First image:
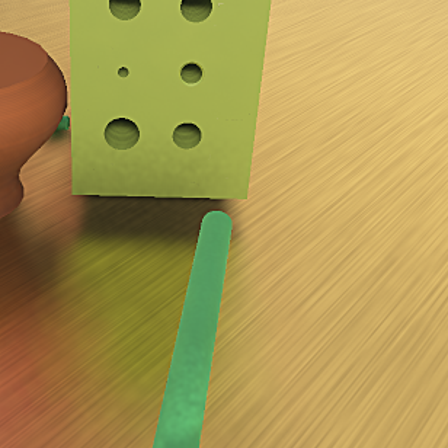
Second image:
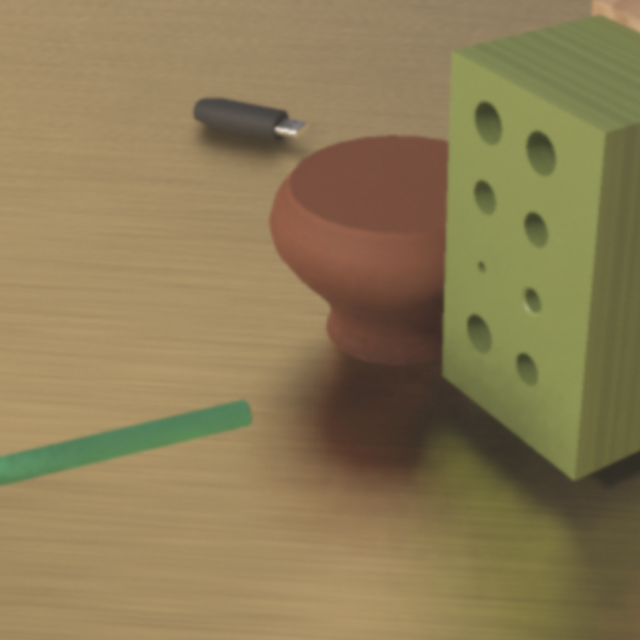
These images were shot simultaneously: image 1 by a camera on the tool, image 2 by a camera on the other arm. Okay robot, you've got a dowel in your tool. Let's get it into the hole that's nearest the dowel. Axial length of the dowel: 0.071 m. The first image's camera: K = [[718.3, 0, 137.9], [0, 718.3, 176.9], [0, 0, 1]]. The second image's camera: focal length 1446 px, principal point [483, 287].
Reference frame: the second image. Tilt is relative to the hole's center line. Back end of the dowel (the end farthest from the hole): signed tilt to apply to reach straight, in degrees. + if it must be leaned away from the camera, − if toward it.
-9°

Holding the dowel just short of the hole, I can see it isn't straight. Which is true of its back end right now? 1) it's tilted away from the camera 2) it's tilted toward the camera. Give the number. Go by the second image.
1

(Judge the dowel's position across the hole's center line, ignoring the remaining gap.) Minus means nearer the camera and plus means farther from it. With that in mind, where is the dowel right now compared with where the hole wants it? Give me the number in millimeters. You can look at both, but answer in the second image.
+0.7 mm

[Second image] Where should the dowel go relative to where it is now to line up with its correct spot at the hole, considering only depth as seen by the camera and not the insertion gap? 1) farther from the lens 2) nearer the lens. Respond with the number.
2

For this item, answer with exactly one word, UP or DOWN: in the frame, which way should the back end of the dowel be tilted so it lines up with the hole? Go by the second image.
DOWN

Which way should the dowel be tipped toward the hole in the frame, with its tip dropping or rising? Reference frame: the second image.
rising
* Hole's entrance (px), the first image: [191, 74]
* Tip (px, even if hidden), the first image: [217, 222]
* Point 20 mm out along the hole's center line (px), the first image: [198, 109]
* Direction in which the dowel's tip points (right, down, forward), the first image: [0.19, -0.47, 0.86]
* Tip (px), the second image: [248, 412]
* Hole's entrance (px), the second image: [531, 301]
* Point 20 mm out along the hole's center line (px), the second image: [447, 333]
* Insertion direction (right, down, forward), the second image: [0.79, -0.28, 0.54]
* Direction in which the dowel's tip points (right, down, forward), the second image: [0.90, -0.20, 0.40]
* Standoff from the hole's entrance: 61.9 mm
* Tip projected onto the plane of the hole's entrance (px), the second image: [530, 306]
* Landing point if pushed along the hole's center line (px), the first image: [190, 78]
